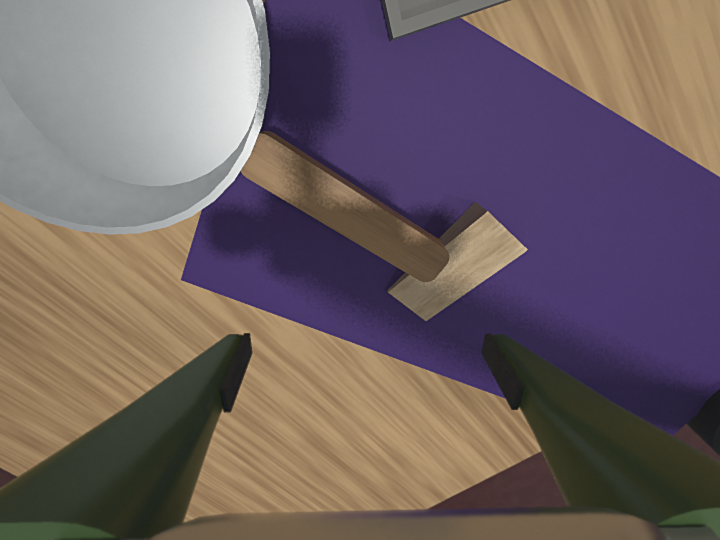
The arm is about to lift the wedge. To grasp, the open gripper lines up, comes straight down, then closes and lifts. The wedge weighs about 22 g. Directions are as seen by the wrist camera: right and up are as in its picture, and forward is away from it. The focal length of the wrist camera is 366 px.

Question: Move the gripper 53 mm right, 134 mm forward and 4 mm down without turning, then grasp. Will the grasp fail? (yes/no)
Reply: yes

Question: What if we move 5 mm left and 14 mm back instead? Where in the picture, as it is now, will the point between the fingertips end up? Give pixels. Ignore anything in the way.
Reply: [350, 352]

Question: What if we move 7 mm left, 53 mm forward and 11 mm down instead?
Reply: [351, 344]

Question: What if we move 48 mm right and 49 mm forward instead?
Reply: [471, 321]

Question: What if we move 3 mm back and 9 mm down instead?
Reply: [368, 372]
